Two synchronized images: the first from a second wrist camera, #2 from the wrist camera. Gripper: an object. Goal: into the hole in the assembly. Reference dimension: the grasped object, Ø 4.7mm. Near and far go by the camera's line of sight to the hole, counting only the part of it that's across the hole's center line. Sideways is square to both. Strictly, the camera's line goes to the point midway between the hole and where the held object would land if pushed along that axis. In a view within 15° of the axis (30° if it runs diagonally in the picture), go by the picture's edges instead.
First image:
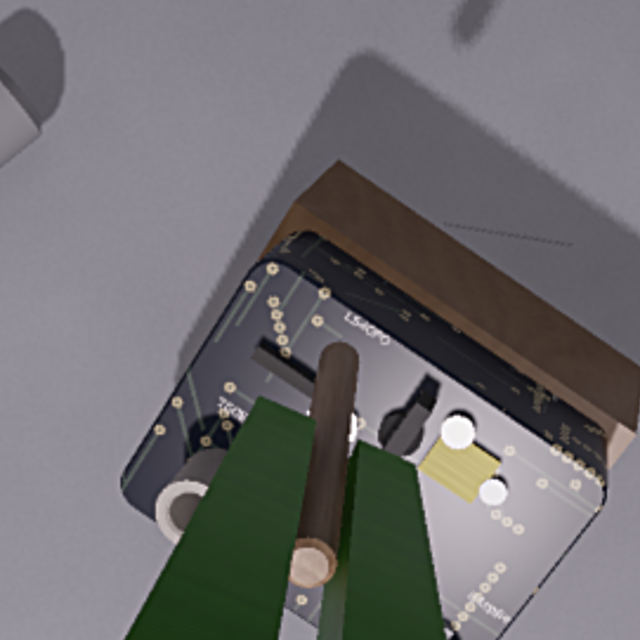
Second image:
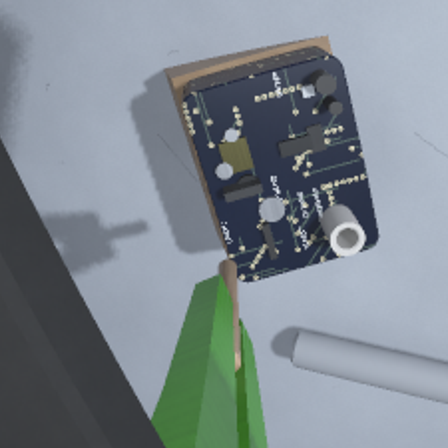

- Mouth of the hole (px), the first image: [190, 514]
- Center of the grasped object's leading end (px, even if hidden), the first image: [339, 358]
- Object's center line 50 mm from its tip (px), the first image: [310, 550]
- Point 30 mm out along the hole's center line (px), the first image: [113, 615]
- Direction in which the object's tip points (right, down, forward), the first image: [0.00, -0.38, 0.92]
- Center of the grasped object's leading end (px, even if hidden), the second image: [227, 267]
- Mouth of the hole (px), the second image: [347, 239]
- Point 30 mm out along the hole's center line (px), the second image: [377, 294]
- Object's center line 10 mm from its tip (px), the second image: [227, 281]
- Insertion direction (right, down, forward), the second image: [-0.04, -0.50, 0.86]
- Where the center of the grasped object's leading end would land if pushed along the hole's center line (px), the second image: [225, 255]
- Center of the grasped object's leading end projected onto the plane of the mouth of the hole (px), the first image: [350, 343]
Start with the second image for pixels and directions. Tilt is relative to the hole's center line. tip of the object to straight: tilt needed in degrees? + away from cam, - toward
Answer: -8°
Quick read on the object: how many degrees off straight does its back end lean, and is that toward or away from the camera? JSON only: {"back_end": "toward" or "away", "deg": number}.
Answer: {"back_end": "toward", "deg": 8}
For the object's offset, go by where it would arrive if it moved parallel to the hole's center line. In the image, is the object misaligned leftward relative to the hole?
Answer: Yes
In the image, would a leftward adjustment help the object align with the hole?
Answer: No
